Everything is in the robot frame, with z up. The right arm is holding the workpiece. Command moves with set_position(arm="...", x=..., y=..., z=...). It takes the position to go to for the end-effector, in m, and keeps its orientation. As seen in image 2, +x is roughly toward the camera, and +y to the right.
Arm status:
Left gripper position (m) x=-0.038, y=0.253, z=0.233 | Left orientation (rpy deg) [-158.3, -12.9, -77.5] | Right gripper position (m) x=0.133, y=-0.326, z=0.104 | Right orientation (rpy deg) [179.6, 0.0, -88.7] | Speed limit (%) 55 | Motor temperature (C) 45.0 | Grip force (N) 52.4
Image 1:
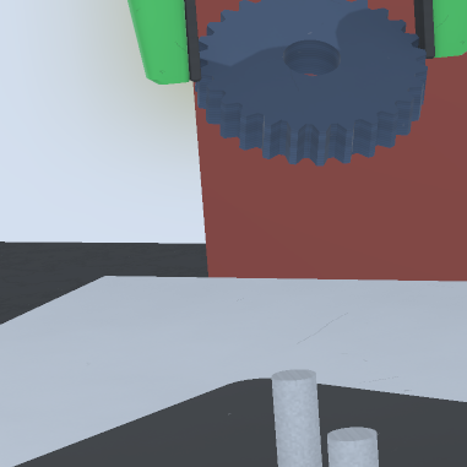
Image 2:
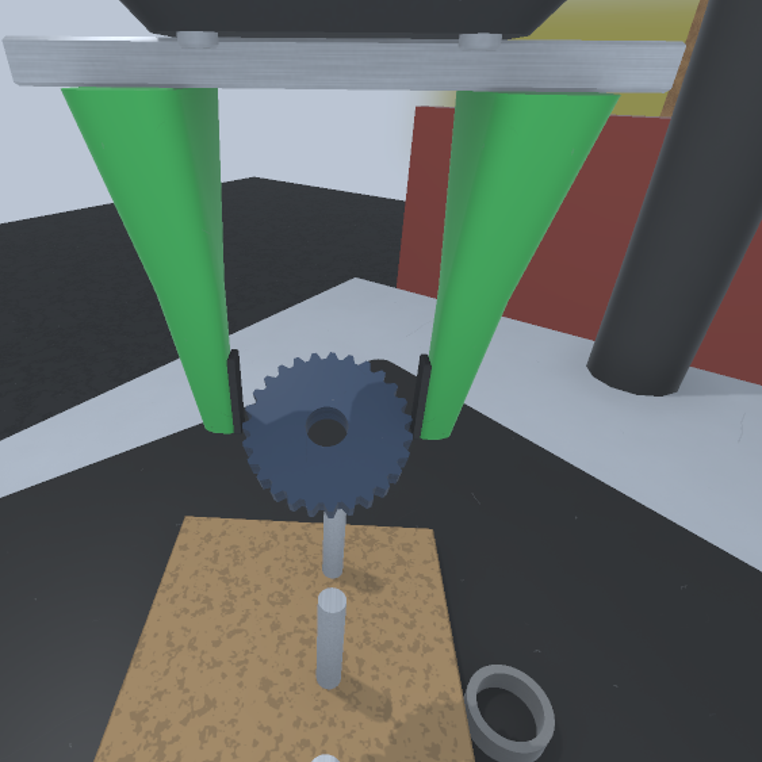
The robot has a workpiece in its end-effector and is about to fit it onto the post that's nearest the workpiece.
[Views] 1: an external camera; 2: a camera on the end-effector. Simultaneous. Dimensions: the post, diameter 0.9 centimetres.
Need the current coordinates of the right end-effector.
x=0.133, y=-0.326, z=0.104
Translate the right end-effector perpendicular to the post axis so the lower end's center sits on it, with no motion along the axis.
set_position(arm="right", x=0.135, y=-0.323, z=0.104)
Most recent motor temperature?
45.0 C
